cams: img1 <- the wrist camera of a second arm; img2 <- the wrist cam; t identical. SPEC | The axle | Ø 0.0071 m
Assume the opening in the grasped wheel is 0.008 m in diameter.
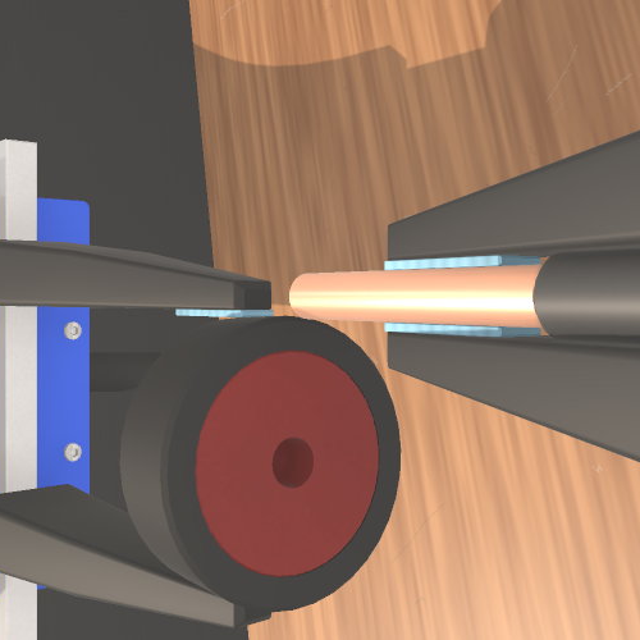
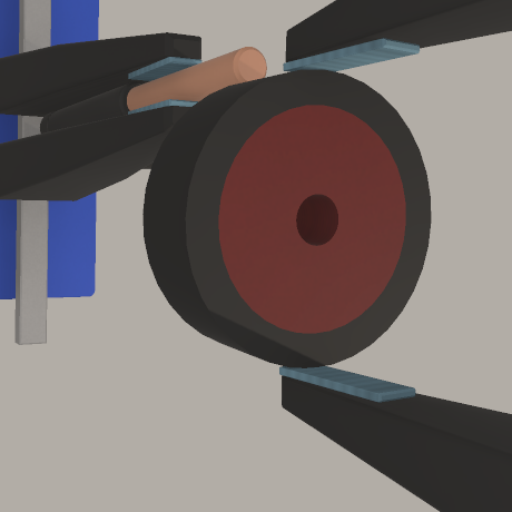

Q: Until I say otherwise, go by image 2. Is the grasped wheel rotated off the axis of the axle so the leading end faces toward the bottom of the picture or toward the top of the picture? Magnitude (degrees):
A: up, 2°
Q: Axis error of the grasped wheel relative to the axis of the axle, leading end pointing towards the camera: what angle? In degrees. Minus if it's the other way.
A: -1
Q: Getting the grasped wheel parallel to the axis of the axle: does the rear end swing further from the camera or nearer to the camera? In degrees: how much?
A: further, 1°
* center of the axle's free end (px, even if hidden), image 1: (305, 296)
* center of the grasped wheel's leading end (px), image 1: (293, 462)
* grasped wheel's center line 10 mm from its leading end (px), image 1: (257, 454)
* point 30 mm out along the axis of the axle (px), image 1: (205, 296)
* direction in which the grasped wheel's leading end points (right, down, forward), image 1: [0.47, -0.04, -0.88]
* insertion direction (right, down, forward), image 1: [0.48, 0.00, -0.88]
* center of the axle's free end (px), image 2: (252, 66)
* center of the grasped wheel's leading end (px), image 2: (261, 215)
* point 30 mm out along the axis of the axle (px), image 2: (381, 25)
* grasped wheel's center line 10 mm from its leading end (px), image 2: (297, 218)
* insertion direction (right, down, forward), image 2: [-0.39, 0.00, 0.92]
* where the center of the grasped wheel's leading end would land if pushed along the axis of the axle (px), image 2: (256, 215)
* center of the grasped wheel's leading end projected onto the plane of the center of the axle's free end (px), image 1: (299, 464)
